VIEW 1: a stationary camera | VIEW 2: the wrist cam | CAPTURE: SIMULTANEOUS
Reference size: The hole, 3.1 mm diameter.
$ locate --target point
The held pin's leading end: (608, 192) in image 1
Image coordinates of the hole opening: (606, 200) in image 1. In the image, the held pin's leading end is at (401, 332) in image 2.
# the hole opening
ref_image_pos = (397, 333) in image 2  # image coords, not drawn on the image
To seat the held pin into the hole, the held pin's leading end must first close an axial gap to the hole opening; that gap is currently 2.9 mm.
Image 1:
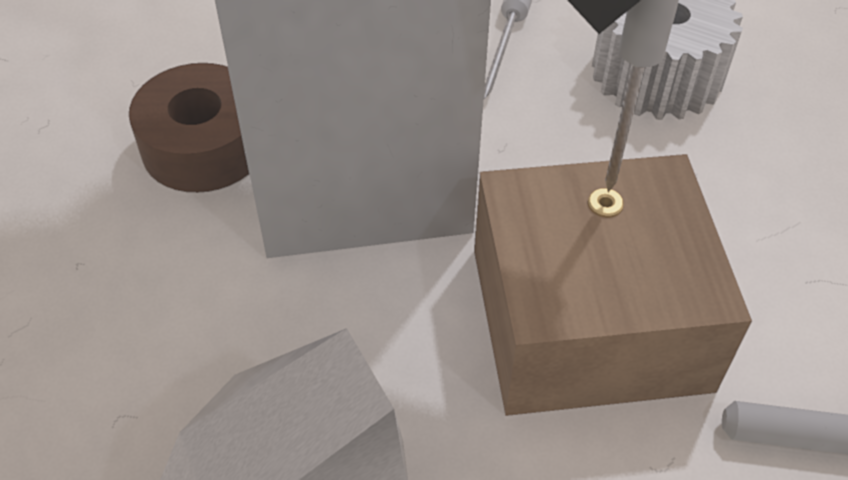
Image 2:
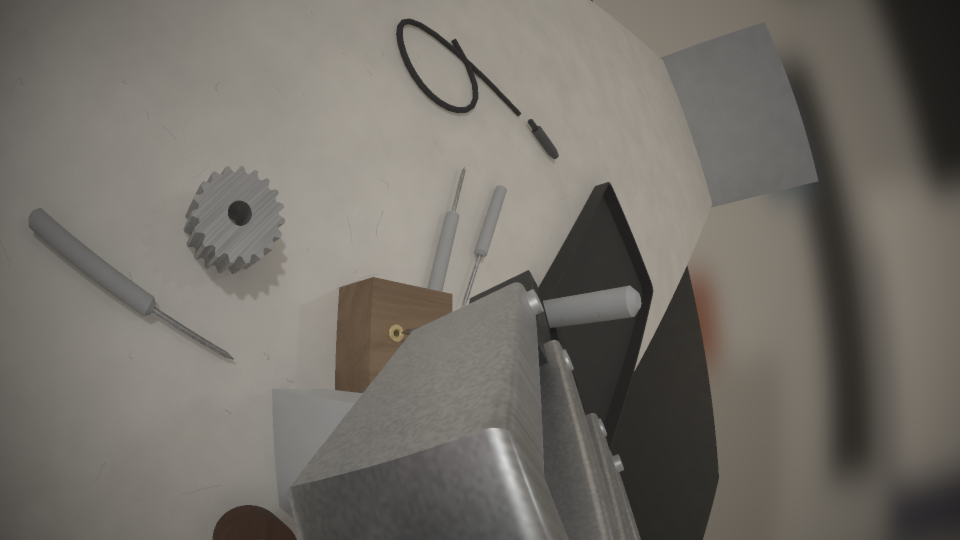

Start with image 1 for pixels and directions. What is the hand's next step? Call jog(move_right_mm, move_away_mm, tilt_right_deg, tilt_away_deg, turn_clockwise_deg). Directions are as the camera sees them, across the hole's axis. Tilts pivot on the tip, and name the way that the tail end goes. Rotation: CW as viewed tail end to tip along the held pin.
jog(0.0, 0.0, 0, 0, 0)
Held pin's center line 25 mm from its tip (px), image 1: (627, 109)
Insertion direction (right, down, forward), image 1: [-0.02, 0.61, 0.79]
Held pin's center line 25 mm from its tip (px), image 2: (441, 328)
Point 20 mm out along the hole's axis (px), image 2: (427, 329)
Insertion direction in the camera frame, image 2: [-0.74, 0.18, 0.64]
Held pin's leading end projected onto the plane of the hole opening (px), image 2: (397, 333)
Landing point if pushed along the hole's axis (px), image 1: (606, 200)
